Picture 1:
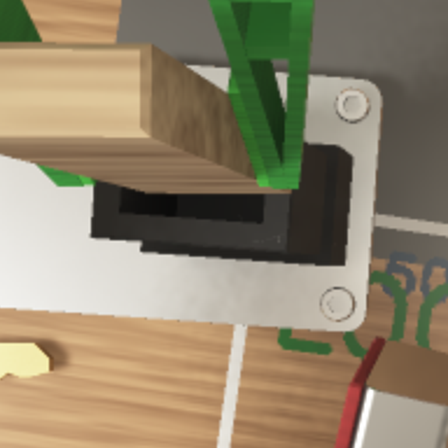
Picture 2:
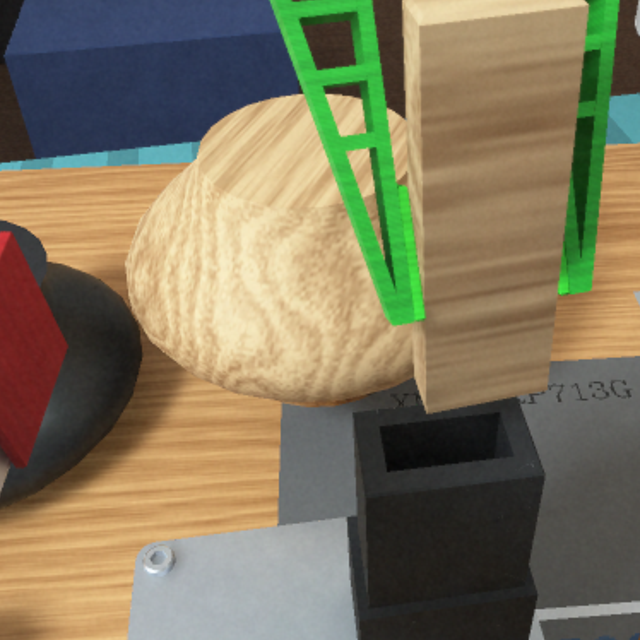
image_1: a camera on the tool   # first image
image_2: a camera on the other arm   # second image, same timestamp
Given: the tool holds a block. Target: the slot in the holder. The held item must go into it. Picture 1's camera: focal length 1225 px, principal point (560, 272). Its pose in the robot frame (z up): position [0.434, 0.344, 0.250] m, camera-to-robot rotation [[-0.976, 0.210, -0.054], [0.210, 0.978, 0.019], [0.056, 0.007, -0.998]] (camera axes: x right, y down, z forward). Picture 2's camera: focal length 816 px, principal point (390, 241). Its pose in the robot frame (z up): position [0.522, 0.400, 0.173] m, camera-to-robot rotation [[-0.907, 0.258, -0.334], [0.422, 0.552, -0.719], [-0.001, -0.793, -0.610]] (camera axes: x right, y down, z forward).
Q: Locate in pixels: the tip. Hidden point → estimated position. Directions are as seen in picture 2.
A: (479, 386)

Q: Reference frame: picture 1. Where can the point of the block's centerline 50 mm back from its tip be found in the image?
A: (99, 114)

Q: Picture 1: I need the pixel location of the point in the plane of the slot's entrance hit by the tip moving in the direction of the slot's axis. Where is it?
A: (235, 169)

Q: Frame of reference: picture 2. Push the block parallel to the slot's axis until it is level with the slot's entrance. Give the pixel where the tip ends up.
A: (476, 422)

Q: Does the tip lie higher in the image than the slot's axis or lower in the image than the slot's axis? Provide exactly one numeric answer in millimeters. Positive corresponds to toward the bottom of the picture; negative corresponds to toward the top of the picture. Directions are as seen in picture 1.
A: -2.7

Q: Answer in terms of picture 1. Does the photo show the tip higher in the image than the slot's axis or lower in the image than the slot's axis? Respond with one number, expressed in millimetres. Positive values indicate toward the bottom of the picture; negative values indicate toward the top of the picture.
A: -2.7

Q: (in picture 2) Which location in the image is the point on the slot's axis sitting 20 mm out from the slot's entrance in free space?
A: (450, 358)

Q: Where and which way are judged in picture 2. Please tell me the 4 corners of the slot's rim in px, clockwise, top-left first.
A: (379, 426), (499, 412), (514, 456), (387, 472)

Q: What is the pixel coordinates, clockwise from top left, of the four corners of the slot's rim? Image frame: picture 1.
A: (123, 149), (267, 160), (262, 223), (119, 212)

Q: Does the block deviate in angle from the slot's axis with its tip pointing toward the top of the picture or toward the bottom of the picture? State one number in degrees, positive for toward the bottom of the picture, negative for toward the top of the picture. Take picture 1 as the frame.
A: +1

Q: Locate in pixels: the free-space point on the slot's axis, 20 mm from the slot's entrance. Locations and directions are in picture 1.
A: (157, 177)

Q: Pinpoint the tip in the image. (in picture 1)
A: (222, 164)

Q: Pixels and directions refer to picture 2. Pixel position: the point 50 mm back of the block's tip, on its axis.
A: (489, 120)

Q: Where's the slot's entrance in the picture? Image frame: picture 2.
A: (445, 441)

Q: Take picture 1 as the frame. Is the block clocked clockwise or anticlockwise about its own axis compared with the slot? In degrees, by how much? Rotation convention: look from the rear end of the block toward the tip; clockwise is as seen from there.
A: Anticlockwise, 4°

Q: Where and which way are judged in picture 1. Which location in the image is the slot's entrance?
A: (193, 186)

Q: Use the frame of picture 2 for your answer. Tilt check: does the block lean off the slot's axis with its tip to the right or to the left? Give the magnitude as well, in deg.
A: Right, 2°

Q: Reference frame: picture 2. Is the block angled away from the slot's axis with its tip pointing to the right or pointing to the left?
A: Right
